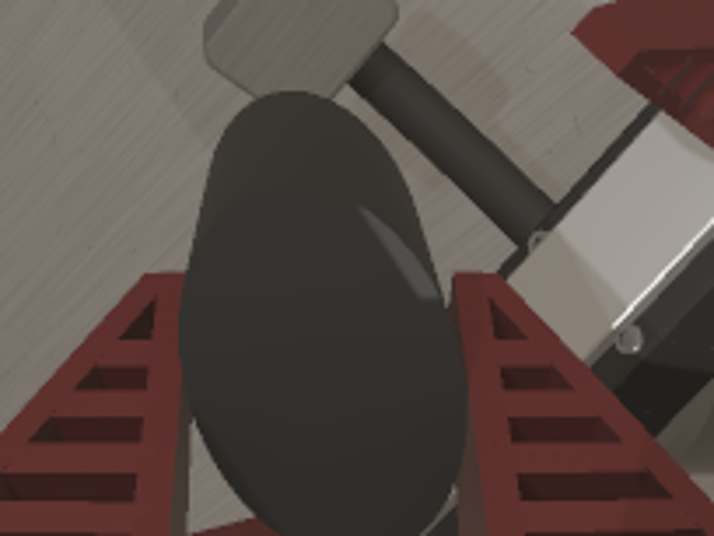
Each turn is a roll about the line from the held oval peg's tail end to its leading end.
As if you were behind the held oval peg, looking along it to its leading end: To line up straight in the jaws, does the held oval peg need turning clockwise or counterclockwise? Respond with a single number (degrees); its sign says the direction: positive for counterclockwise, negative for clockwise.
-16.7
